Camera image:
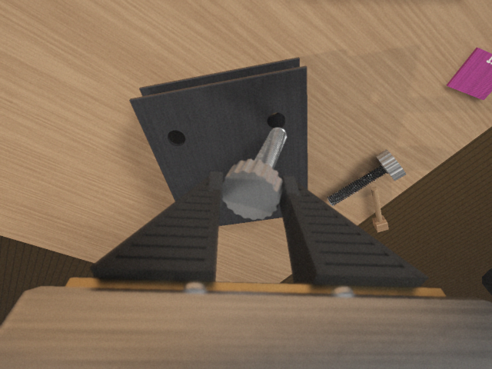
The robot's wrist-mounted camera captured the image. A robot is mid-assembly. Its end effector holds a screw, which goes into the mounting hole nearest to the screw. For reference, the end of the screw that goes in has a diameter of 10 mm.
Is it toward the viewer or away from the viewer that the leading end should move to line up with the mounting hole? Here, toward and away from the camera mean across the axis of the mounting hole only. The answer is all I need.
toward

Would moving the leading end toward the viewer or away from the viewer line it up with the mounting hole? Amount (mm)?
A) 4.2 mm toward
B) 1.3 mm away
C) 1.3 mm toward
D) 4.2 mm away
A

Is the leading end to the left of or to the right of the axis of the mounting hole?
left

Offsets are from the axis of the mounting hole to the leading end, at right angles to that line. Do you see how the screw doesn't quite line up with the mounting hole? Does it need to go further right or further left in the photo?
It needs to go further right.

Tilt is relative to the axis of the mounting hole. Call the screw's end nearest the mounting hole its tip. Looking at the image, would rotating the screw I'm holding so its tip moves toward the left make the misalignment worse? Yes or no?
No

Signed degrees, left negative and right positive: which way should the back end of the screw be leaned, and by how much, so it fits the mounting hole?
+17°

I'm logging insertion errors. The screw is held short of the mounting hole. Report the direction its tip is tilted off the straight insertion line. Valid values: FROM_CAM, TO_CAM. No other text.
FROM_CAM

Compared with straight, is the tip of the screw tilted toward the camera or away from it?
The tip is tilted 9° away from the camera.

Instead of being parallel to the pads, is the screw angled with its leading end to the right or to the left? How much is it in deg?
19° right
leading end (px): (278, 135)
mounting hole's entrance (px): (276, 121)
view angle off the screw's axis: 26°
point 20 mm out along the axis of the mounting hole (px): (281, 137)
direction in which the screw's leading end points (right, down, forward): [0.31, -0.57, 0.76]
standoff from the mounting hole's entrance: 8.7 mm
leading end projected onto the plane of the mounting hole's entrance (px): (276, 128)
